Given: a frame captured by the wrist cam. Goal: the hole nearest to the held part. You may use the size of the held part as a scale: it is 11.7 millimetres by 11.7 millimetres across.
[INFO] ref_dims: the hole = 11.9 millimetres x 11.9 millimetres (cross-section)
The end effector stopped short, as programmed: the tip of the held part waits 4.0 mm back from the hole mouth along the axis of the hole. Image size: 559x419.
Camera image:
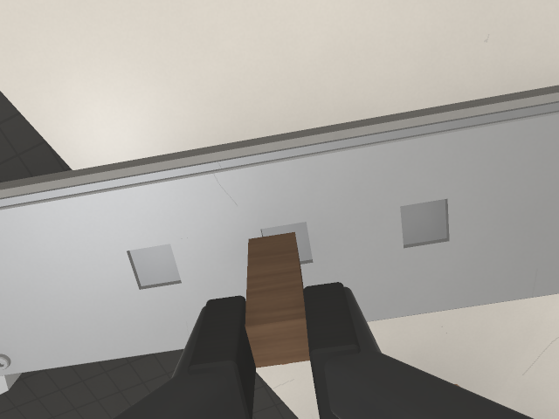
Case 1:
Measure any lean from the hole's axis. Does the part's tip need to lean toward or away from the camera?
It needs to lean away from the camera.
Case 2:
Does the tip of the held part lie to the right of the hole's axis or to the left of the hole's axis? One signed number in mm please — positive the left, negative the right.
3.1
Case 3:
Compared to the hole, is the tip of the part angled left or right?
Left.
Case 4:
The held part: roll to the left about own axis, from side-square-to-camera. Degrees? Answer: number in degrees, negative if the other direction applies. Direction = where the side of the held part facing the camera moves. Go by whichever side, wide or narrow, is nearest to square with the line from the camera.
6.5
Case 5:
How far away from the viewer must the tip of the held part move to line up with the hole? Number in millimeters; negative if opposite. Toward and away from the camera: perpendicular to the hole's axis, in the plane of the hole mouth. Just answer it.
-0.4
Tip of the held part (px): (275,254)
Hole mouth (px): (287,246)
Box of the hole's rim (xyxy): [260, 221, 313, 269]
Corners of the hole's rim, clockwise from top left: (260,229), (306,221), (313,262), (269,269)
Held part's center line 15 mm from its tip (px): (277,293)
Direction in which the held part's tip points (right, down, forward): [-0.04, -0.50, 0.86]
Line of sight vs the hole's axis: 25.4°
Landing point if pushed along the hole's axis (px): (275,247)
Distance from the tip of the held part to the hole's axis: 3.1 mm
